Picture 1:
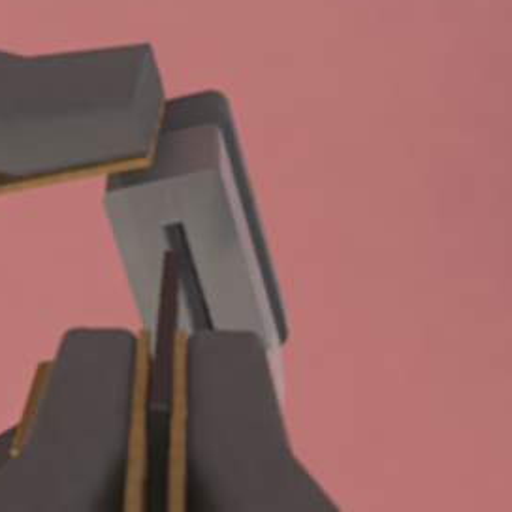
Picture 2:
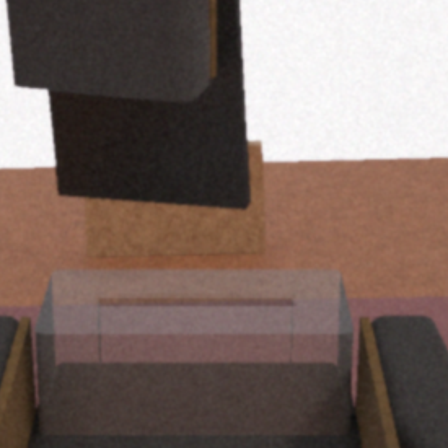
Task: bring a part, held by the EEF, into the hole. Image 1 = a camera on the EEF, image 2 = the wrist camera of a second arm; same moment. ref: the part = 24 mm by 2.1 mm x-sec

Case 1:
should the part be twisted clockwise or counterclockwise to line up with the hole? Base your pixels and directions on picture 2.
counterclockwise

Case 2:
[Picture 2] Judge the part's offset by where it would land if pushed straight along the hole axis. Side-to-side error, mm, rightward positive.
-5.1 mm

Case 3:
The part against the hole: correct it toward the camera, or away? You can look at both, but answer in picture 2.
away

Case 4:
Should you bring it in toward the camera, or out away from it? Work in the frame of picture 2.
Out away from it

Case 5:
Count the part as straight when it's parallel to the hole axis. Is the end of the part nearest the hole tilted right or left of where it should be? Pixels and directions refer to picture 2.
right

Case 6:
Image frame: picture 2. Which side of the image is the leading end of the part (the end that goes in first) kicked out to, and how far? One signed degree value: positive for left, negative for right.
-3°

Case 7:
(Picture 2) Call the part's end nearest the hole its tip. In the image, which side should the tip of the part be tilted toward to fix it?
Left
